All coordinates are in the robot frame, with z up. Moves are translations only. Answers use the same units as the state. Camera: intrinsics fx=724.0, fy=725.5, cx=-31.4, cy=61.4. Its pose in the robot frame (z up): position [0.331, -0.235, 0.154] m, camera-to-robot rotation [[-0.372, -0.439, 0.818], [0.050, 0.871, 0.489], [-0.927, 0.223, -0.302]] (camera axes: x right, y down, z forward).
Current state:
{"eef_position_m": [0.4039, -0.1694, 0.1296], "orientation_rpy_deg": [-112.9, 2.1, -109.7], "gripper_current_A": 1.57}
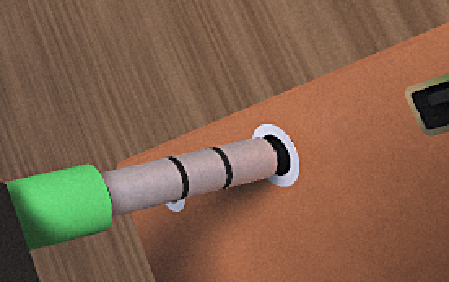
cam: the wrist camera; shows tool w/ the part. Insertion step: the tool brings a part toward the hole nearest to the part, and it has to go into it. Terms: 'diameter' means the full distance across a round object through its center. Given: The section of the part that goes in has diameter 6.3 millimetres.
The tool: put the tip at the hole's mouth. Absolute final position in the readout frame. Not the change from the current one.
[0.4053, -0.1677, 0.1265]
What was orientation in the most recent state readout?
[-112.9, 2.1, -109.7]
